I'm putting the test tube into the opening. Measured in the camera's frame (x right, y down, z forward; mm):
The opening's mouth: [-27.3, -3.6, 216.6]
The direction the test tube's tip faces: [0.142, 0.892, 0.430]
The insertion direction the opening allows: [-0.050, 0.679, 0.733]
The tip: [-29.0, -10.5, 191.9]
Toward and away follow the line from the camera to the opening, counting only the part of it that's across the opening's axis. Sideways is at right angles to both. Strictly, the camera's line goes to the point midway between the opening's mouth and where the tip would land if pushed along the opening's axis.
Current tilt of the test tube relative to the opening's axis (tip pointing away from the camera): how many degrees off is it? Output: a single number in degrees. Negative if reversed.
-23
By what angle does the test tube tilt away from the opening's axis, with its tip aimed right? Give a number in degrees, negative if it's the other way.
8
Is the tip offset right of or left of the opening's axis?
Left
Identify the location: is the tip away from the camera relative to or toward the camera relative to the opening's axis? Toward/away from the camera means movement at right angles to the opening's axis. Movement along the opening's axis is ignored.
Toward
